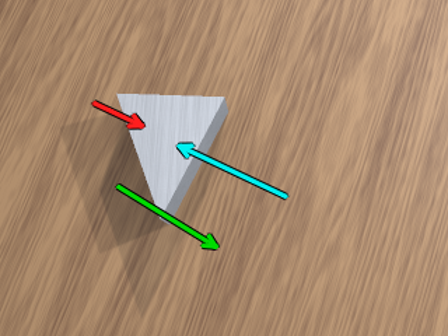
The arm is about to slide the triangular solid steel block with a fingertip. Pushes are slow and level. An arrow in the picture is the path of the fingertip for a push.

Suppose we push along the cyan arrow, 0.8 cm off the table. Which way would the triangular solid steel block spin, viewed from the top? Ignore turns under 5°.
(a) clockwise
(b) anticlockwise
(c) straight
c
